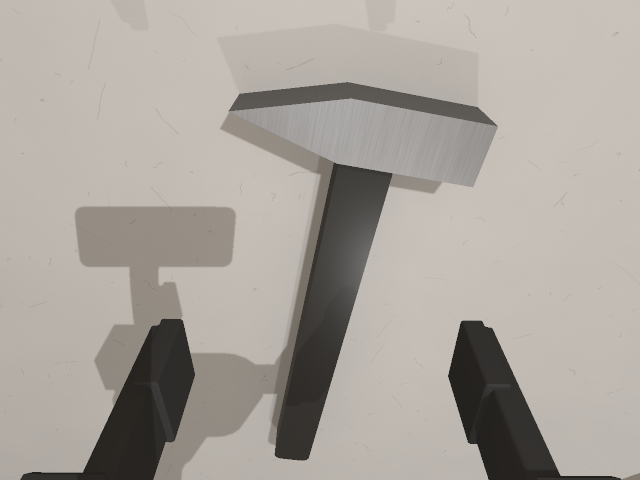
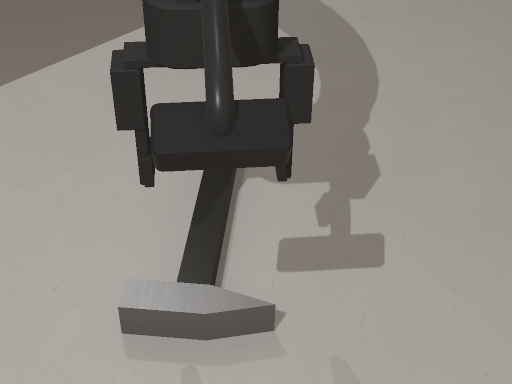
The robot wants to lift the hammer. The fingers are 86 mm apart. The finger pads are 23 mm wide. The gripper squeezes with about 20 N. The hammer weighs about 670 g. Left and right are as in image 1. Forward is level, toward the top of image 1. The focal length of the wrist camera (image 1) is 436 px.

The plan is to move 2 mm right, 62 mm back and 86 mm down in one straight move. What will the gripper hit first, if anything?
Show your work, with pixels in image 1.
Path of the gripper's tip: (321, 348) to (325, 312)
Height above the table: 111 mm to 24 mm
Nothing is in the way.
Answer: Nothing

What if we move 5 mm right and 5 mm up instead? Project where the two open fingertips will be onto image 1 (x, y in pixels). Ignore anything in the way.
(202, 361) and (474, 362)

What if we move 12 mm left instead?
(152, 347) and (416, 349)
